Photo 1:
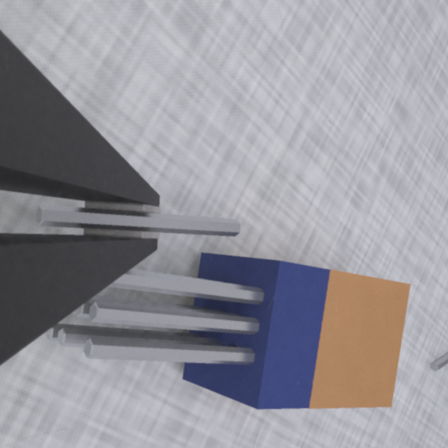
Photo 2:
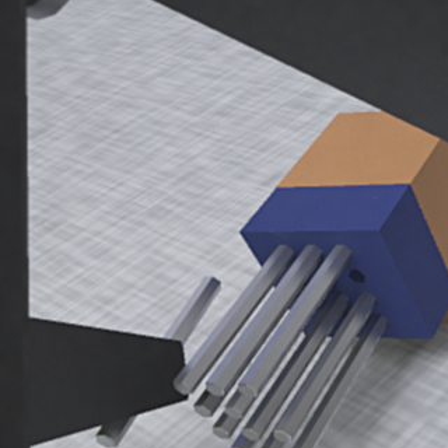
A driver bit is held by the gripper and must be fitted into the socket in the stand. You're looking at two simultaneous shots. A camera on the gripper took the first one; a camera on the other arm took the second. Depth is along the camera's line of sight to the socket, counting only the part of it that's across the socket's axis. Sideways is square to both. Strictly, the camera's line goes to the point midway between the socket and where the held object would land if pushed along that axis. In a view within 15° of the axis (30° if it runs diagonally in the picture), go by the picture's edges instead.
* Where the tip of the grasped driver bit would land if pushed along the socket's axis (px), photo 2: [233, 257]
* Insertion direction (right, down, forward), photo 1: [0.79, 0.11, 0.61]
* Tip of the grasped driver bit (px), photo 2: [213, 281]
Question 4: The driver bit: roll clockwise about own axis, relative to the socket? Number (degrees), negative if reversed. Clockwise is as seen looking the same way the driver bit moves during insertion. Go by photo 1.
0
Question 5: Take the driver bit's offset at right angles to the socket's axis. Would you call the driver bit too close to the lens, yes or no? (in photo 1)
Yes
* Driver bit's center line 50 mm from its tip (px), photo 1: [91, 218]
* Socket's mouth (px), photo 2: [356, 276]
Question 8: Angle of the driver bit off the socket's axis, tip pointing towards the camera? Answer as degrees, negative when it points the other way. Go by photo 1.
0
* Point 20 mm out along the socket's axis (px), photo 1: [183, 348]
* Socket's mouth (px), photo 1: [231, 351]
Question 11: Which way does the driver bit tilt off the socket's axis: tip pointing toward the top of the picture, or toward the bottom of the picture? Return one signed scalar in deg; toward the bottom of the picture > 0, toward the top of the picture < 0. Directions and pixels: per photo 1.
-7
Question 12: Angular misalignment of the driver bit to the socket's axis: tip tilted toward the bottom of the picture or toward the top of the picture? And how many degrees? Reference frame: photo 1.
Up, 7°
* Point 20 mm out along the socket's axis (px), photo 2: [327, 319]
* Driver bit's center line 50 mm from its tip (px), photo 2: [133, 401]
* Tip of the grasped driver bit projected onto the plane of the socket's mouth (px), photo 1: [263, 233]
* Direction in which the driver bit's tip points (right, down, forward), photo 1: [0.80, -0.01, 0.60]
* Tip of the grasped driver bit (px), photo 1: [236, 227]
